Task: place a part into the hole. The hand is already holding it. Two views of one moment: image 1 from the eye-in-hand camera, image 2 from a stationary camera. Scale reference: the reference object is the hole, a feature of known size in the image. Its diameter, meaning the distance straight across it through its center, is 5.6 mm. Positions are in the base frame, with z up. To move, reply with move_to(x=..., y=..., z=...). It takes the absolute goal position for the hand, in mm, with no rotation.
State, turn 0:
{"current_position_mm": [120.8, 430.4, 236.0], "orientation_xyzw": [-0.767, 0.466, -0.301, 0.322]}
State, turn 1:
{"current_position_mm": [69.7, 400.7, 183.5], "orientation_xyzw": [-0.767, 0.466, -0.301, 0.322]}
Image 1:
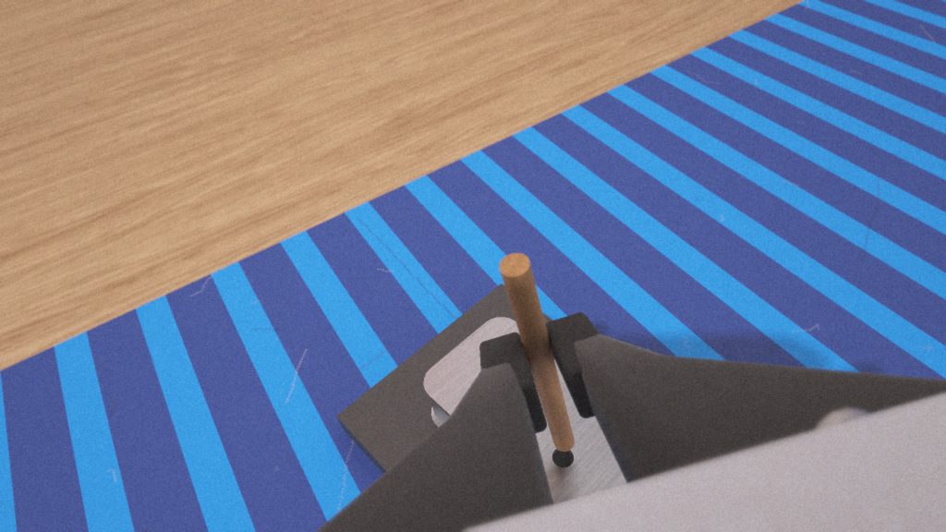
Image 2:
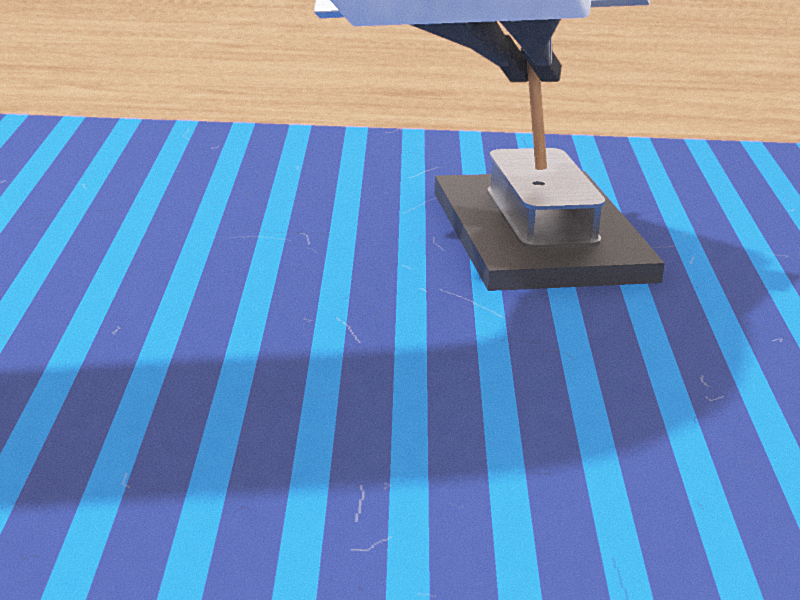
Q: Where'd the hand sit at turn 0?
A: [120.8, 430.4, 236.0]
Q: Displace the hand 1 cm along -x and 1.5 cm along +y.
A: move_to(x=59.7, y=415.7, z=183.5)
